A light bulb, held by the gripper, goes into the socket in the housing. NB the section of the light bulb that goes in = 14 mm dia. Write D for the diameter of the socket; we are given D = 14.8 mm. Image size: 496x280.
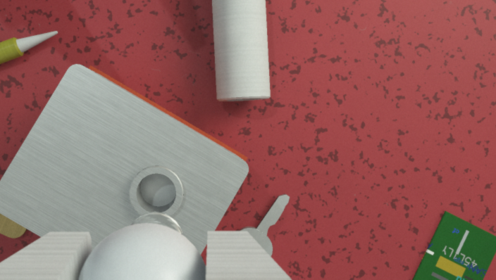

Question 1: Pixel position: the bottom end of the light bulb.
(154, 240)

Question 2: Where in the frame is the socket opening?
(156, 193)

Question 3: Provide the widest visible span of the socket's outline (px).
40 px

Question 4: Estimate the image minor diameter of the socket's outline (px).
39 px

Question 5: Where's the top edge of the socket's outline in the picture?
(156, 173)

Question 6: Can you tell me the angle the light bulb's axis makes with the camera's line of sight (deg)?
17.2°

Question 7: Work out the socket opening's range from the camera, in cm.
17.7 cm

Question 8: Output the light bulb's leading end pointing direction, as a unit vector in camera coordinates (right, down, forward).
[-0.05, -0.02, 1.00]

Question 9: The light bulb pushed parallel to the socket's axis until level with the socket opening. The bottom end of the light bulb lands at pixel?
(168, 196)

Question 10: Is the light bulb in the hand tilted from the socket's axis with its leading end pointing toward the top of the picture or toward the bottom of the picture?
Up

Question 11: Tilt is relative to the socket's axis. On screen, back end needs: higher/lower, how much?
Higher, 2.7°

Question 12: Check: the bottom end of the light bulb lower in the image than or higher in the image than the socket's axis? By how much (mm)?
Lower, 1.2 mm

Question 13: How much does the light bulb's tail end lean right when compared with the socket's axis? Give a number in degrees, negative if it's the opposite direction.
0.9
